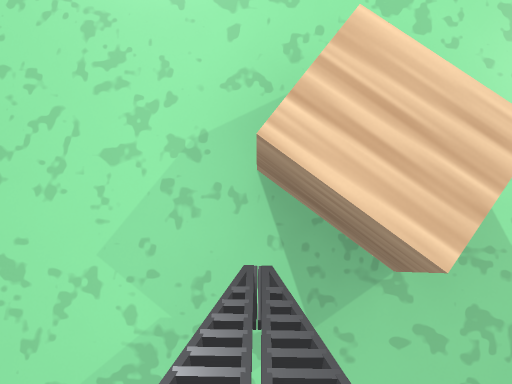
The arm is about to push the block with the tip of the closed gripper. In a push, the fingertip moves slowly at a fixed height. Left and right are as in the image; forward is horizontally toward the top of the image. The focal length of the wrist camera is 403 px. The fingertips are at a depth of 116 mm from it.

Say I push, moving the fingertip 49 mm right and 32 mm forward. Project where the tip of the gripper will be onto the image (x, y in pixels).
(418, 162)

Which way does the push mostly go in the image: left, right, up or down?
right

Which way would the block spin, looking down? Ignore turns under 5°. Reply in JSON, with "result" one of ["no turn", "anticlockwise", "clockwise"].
{"result": "anticlockwise"}

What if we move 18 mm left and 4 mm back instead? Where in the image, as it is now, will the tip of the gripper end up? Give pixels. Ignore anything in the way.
(196, 284)

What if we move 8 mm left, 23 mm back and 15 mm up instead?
(223, 370)

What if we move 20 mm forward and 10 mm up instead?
(257, 196)

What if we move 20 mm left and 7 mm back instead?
(188, 293)

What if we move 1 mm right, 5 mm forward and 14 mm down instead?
(260, 253)

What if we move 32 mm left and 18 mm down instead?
(161, 269)

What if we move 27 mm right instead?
(352, 270)
